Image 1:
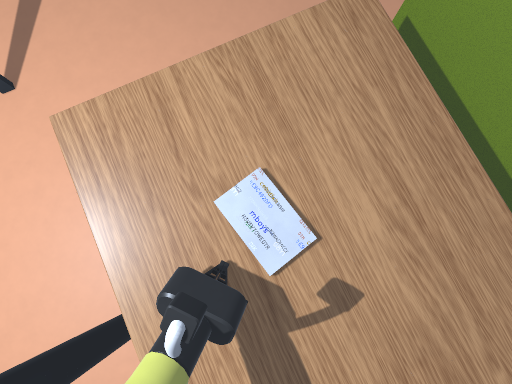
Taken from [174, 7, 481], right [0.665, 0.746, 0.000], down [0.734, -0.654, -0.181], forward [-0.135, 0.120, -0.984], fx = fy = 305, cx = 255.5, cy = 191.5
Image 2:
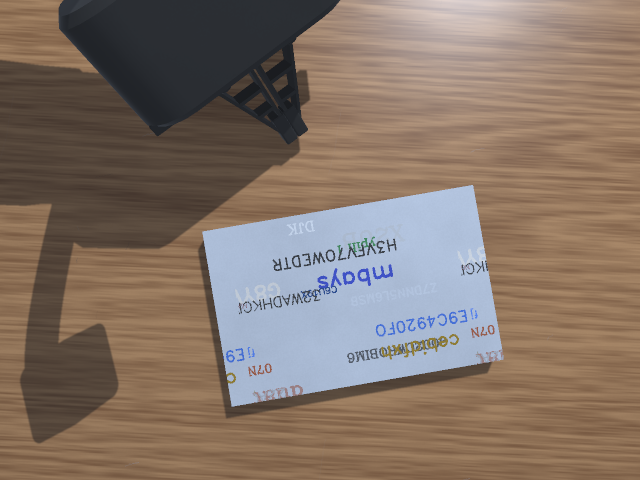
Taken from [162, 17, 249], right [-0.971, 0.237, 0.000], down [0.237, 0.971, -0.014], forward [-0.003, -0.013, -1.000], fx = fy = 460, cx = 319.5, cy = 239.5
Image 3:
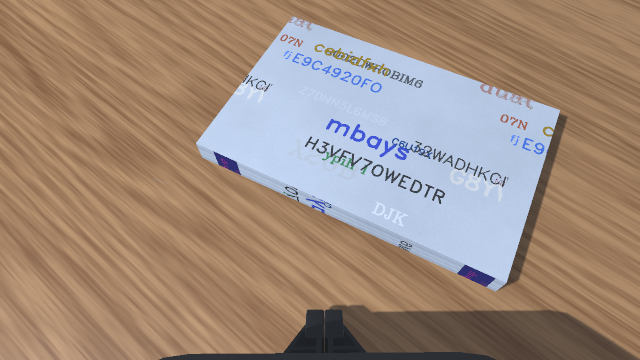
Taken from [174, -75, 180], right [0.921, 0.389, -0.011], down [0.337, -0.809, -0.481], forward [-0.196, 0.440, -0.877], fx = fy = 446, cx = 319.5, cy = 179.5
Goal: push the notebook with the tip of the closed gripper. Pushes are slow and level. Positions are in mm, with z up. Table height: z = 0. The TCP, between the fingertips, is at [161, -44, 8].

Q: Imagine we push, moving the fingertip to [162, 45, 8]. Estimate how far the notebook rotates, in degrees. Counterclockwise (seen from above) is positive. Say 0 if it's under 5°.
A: 19

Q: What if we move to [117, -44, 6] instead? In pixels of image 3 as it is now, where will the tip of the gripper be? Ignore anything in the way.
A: [223, 277]

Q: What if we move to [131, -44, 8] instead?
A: [252, 289]
